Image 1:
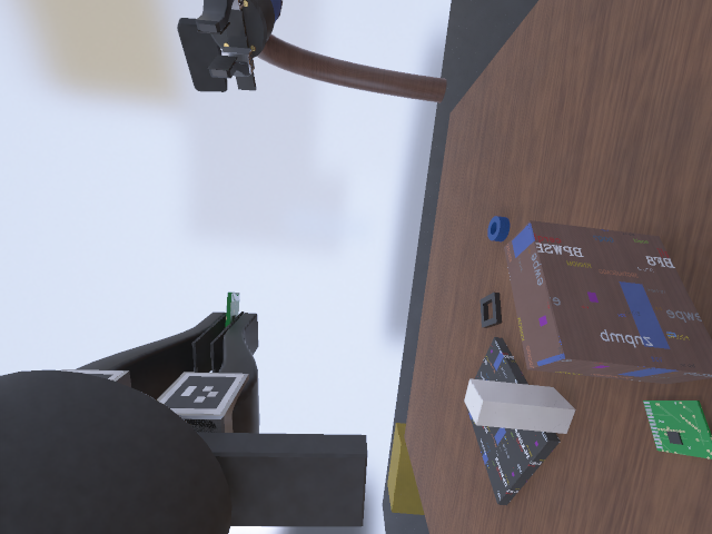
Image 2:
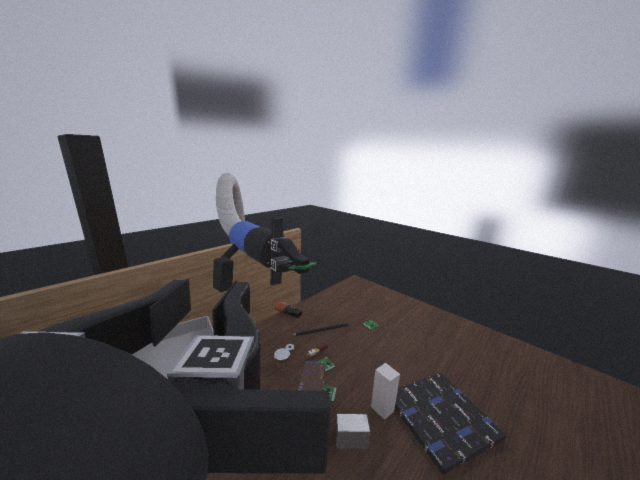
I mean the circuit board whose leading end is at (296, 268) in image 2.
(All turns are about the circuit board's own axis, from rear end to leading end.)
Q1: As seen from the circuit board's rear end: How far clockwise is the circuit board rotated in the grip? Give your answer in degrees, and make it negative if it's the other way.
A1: +13
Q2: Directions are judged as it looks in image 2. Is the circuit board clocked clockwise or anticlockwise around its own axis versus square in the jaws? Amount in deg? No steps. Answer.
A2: anticlockwise, 13°
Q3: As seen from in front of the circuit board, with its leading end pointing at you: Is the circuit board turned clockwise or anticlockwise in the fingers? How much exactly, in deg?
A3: anticlockwise, 13°
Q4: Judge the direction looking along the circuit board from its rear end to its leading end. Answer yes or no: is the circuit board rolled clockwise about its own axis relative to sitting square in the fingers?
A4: yes
